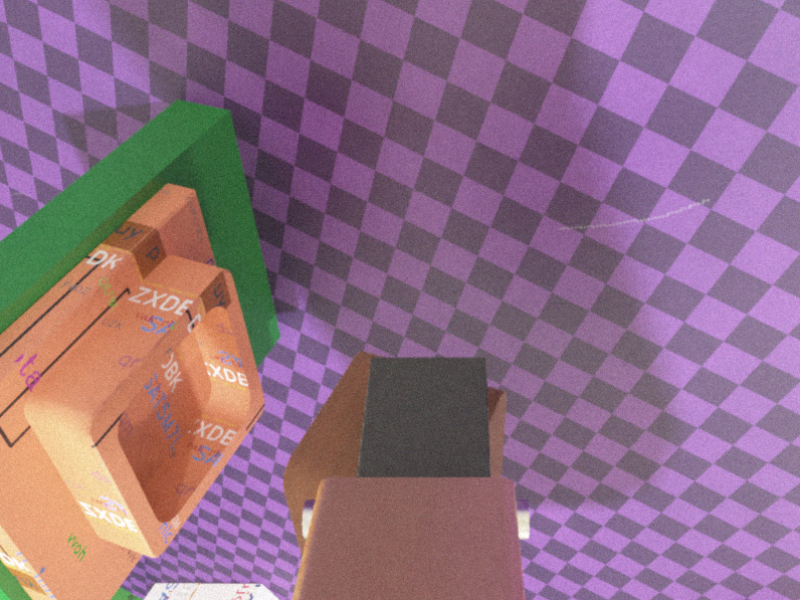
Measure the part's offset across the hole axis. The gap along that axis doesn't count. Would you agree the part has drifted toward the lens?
No
